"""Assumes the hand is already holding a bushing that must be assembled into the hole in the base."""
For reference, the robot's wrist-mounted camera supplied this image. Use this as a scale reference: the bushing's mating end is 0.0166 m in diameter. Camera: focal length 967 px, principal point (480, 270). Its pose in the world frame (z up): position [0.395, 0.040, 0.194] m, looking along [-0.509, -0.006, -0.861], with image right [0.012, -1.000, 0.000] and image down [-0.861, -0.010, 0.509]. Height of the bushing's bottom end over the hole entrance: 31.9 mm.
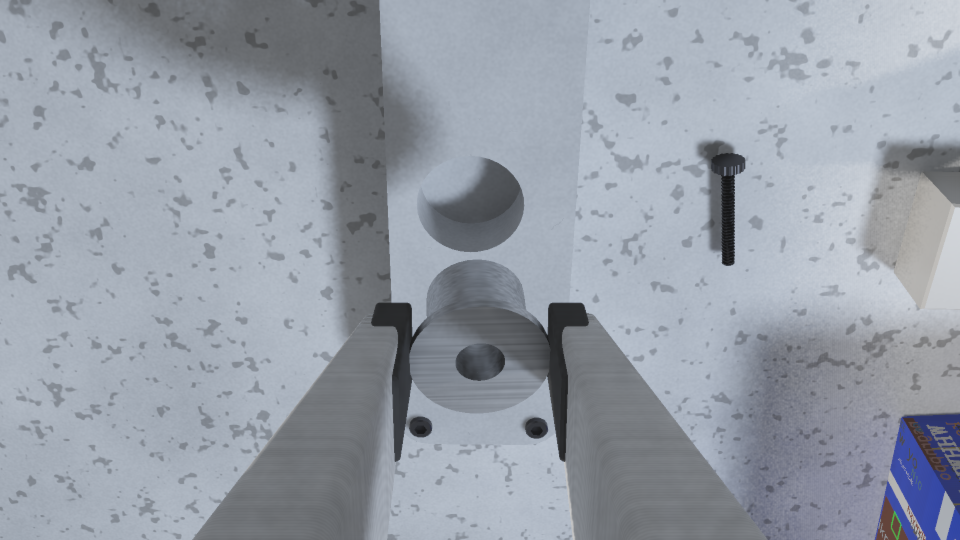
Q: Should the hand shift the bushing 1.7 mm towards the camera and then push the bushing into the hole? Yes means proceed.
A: No. Tilt the bushing's tail end 3° left and 6° towards the camera, pivoting on its leading end. Then make that move, and slide it straight in.
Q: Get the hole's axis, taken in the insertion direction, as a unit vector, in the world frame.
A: [0.00, 0.00, -1.00]
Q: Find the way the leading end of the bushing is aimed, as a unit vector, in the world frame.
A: [0.10, 0.05, -0.99]
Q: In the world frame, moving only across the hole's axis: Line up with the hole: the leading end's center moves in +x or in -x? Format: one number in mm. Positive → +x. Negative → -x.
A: +1.7
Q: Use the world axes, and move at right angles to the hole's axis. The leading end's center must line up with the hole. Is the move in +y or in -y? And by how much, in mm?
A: +y, 1.1 mm
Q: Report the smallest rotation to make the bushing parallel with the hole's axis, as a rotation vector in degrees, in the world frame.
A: [-3, 6, 0]
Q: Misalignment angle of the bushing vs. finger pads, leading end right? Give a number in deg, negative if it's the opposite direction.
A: -3
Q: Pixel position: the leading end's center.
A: (475, 299)
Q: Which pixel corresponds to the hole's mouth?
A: (470, 205)
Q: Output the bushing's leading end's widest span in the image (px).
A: 97 px
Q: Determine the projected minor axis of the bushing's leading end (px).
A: 76 px
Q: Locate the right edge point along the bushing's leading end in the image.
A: (523, 298)
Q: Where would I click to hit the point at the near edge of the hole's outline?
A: (471, 156)
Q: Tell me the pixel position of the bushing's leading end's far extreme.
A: (474, 336)
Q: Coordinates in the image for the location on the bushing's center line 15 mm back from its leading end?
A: (479, 357)
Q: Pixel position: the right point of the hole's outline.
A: (524, 206)
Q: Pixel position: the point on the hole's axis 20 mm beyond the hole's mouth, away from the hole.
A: (469, 255)
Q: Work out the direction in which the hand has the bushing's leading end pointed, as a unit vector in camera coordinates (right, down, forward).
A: [-0.05, -0.59, 0.80]
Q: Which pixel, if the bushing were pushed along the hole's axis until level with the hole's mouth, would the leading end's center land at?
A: (476, 213)
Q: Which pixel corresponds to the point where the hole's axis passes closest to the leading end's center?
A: (468, 290)
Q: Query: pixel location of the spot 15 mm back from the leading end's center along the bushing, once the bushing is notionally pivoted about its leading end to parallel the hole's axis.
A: (475, 350)
